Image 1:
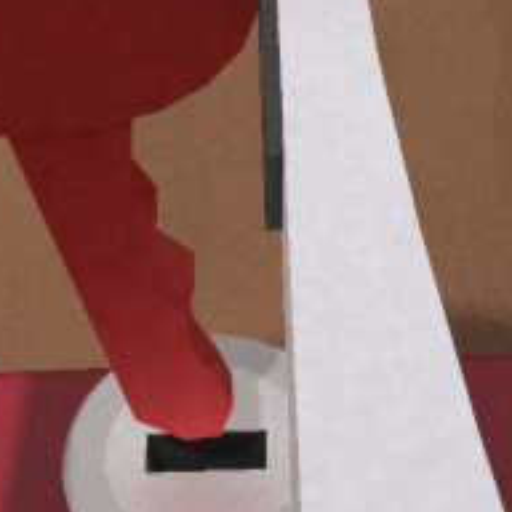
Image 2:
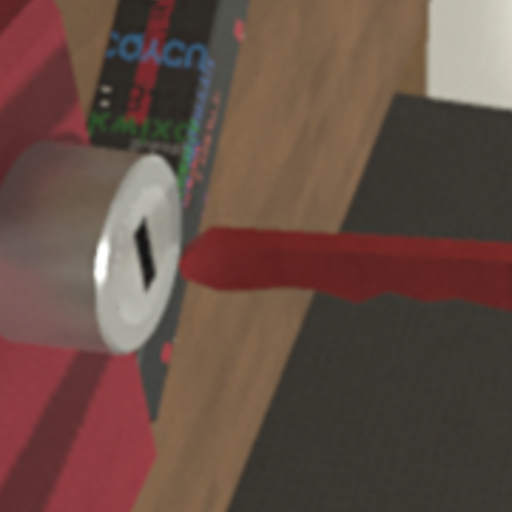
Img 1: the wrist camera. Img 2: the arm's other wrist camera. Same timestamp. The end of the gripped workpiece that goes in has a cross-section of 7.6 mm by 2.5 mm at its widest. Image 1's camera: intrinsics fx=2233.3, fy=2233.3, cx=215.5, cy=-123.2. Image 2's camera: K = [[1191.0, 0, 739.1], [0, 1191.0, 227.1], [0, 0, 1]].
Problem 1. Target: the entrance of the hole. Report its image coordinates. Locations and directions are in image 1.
[206, 451]
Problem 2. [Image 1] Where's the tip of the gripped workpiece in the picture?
[203, 420]
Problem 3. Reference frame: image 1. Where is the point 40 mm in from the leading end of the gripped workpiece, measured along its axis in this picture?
[39, 26]
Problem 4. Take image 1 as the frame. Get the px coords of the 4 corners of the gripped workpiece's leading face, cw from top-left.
[185, 406], [219, 401], [220, 435], [186, 439]
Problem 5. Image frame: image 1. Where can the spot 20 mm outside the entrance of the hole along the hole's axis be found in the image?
[175, 271]
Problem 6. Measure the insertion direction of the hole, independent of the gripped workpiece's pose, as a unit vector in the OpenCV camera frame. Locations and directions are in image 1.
[0.09, 0.72, 0.68]
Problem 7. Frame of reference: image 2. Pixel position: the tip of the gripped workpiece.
[185, 261]
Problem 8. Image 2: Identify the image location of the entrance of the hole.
[144, 255]
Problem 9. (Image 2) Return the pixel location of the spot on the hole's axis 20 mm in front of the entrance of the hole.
[354, 281]
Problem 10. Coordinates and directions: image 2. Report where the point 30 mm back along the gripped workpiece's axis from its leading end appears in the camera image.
[492, 279]
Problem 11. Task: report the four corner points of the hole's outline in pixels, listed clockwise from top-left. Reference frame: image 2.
[144, 213], [156, 274], [145, 295], [132, 234]
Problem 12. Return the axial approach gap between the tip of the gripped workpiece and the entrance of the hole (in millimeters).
4 mm
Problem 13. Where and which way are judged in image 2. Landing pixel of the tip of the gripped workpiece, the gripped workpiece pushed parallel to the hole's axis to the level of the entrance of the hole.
[145, 256]
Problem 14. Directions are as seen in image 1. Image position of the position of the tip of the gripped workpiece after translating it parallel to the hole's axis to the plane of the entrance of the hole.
[208, 451]
